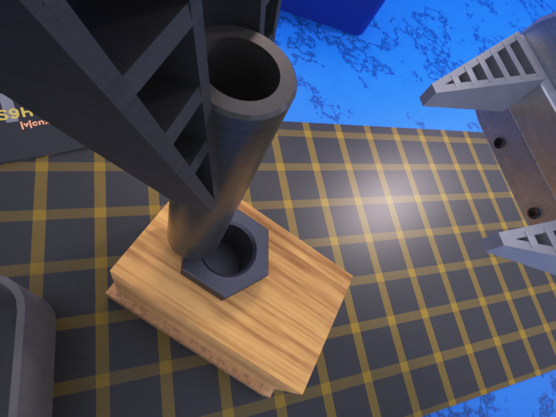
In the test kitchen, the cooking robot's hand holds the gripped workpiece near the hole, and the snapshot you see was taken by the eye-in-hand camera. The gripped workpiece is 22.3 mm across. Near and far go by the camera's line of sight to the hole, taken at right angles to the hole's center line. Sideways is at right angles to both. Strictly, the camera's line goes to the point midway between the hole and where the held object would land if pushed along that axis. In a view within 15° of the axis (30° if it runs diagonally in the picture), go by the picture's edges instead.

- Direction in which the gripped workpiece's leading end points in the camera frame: [-0.30, 0.38, 0.87]
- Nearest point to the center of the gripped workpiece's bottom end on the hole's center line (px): (228, 247)
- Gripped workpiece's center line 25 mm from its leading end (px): (200, 212)
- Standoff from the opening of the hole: 0.6 mm
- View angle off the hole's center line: 20°
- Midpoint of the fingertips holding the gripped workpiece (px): (217, 158)
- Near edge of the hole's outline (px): (215, 270)
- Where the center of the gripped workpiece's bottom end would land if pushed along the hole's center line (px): (194, 234)
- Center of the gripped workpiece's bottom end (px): (194, 234)
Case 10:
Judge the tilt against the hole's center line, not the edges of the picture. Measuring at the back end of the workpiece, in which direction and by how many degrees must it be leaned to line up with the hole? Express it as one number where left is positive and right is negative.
-2°
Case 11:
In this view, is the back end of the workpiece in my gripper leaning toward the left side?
Yes
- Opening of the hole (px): (228, 247)
